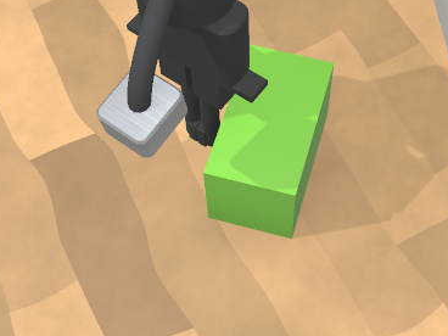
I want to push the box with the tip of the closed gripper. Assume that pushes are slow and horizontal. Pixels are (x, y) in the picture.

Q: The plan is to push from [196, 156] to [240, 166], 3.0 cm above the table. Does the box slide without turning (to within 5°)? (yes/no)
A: no

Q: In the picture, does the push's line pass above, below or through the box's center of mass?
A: Below it

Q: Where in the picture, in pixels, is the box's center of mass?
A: [270, 141]

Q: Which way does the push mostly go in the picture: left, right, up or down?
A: right
